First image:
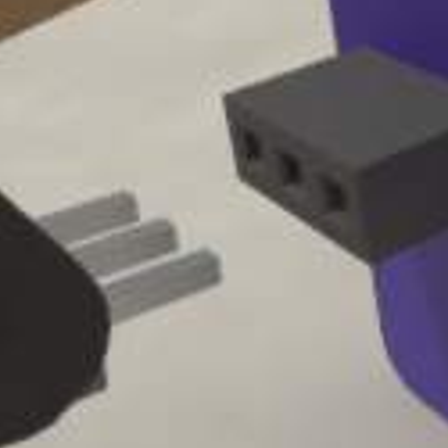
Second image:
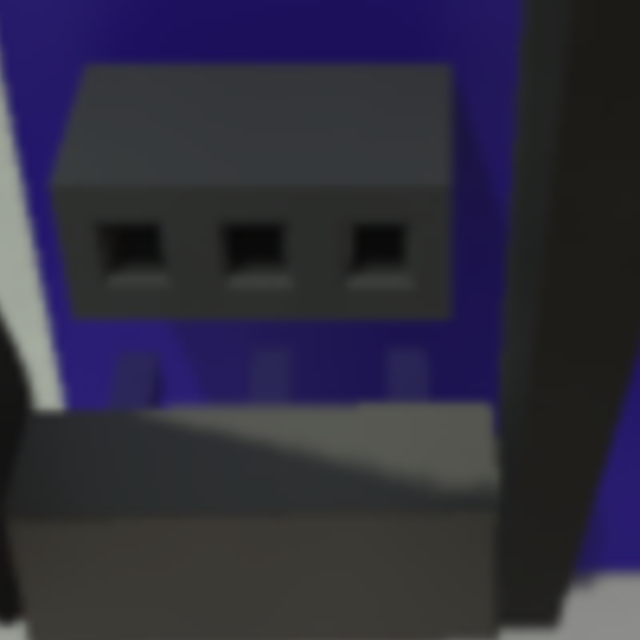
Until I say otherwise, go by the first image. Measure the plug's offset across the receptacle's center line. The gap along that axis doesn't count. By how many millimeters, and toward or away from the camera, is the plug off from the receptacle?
2.7 mm toward the camera.
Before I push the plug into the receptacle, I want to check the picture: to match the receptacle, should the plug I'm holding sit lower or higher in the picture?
higher
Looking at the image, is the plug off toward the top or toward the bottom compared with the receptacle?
It's off toward the bottom of the image.
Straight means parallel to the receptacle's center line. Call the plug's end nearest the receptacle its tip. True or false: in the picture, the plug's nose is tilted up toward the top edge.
False
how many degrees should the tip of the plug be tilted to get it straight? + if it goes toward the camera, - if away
+4°
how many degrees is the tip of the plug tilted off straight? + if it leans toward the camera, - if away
-4°
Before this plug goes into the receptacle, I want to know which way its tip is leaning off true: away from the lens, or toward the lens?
Away from the lens
